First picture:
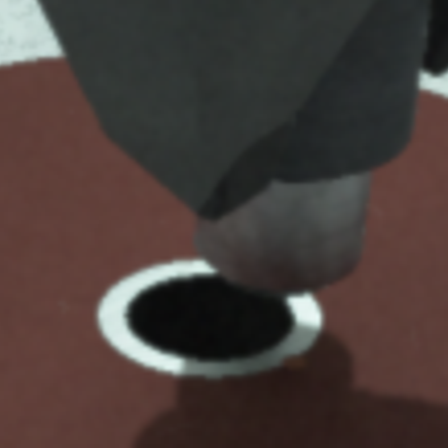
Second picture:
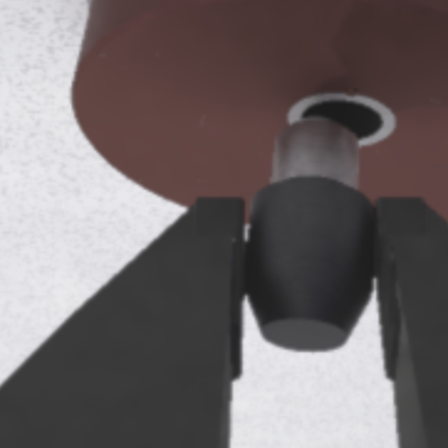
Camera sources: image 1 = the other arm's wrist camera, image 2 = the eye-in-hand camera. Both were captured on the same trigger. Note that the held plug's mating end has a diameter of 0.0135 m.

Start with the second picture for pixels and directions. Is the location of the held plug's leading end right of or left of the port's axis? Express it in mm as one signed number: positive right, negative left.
-3.8
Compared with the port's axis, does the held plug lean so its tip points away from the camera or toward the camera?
away
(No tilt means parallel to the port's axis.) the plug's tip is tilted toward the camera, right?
no
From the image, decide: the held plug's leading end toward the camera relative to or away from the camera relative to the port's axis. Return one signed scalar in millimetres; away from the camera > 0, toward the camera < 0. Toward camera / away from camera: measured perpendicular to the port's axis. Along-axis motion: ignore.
-3.6
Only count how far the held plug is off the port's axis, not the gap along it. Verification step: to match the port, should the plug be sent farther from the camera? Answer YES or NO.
YES
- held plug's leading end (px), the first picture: (275, 265)
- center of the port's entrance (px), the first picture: (210, 317)
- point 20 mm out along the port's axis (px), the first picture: (216, 97)
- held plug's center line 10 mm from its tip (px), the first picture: (286, 159)
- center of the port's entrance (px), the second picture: (341, 120)
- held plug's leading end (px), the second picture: (317, 133)
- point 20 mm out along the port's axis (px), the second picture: (335, 231)
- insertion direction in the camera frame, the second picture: [0.09, -0.83, 0.54]
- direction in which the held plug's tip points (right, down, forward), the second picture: [0.08, -0.80, 0.60]
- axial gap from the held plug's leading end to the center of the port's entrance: 4.7 mm
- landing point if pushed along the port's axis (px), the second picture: (319, 108)
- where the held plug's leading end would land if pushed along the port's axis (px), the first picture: (273, 314)
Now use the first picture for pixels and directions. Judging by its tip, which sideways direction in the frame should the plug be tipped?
Right
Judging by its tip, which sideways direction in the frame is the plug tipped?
Left
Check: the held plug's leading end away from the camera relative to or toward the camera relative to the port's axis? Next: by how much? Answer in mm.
0.7 mm away
